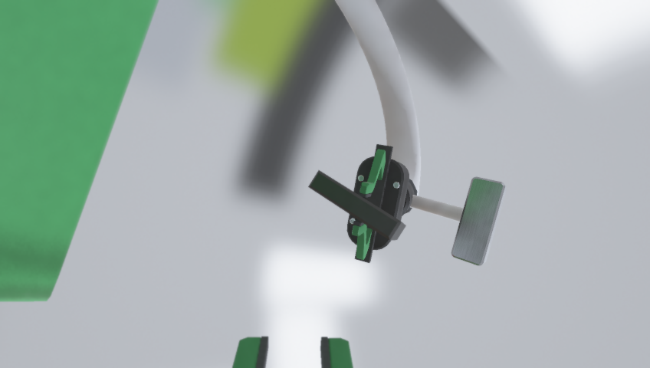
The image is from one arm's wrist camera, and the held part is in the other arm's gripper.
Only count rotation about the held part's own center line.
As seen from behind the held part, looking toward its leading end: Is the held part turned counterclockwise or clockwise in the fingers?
counterclockwise

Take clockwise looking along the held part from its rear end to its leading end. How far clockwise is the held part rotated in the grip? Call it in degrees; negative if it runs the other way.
-20

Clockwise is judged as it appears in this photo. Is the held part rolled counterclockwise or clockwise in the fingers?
clockwise
